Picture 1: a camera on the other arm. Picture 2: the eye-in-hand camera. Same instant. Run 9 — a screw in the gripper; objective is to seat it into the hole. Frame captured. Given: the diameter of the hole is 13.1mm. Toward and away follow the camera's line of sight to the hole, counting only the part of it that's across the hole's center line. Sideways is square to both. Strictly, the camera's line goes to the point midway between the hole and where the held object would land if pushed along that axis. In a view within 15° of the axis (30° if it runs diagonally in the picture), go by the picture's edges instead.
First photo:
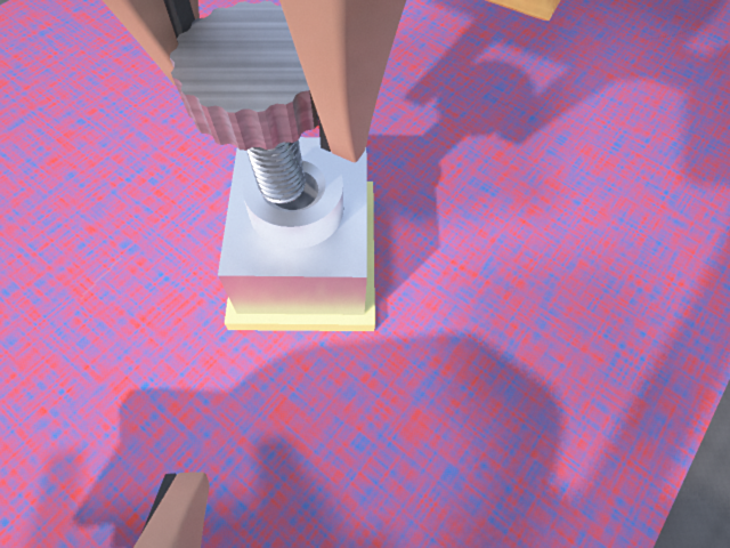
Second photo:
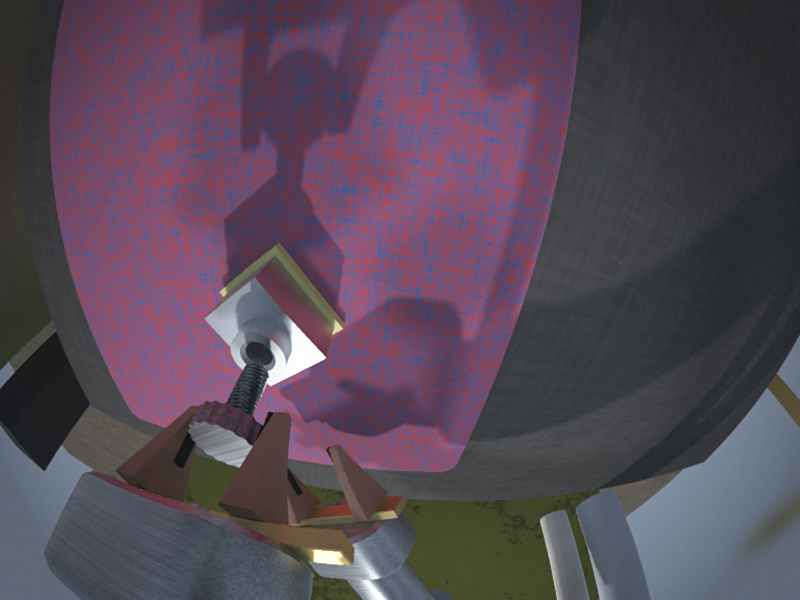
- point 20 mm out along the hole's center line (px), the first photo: x=284, y=129
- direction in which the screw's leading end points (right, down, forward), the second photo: [0.00, -0.52, 0.85]
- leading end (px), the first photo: x=282, y=184
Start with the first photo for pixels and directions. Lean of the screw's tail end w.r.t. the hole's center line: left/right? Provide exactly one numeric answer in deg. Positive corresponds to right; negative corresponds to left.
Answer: -2
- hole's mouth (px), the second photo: x=257, y=357
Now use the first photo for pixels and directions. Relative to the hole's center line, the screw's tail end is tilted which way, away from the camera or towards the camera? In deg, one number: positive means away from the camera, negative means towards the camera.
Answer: -1
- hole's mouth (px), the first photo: x=292, y=184
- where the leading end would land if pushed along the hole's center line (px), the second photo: x=260, y=364
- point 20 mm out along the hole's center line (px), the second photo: x=240, y=389
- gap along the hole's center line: 4.9 mm
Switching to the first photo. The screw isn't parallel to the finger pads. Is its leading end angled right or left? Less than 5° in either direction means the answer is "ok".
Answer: ok
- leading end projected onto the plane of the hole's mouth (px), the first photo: x=284, y=196
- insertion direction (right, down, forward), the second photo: [-0.01, -0.49, 0.87]
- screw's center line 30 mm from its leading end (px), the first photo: x=259, y=91
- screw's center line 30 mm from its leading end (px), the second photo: x=231, y=427
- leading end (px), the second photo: x=257, y=372
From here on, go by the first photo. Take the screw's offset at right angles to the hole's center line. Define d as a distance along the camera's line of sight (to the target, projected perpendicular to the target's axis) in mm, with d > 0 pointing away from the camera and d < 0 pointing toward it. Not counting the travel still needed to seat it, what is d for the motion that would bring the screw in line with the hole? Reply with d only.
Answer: 3.4
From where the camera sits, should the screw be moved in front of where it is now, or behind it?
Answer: behind
